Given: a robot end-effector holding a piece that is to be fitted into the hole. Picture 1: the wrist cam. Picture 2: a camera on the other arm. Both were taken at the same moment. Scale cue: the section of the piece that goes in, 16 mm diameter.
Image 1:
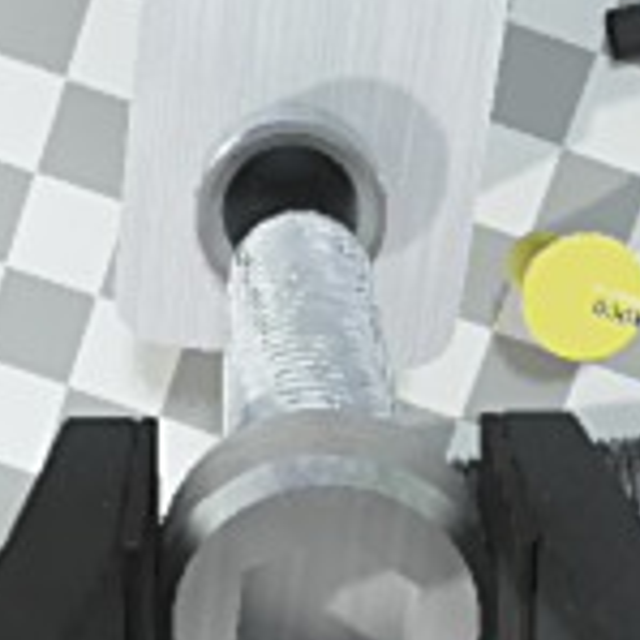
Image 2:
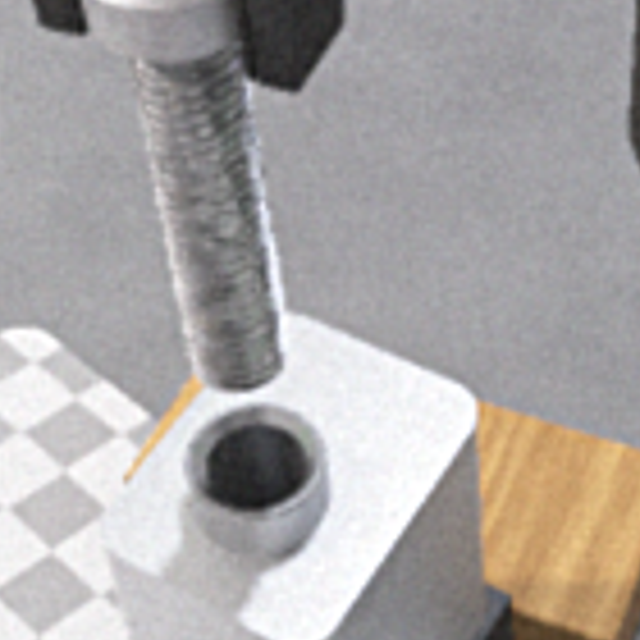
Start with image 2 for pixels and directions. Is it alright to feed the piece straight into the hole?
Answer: Yes. It's lined up and straight, so guide it straight in.
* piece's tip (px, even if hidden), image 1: (300, 278)
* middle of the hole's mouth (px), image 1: (291, 216)
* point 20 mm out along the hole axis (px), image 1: (294, 262)
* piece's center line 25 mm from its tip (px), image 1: (305, 352)
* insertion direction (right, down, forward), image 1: [0.00, -0.38, 0.93]
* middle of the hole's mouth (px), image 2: (254, 458)
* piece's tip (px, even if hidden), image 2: (239, 356)
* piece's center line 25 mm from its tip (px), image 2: (220, 248)
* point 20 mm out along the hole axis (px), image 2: (241, 382)
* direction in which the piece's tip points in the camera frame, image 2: [0.11, 0.76, 0.64]
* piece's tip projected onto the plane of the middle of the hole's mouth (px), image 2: (257, 459)
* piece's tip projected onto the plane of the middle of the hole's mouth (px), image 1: (294, 215)
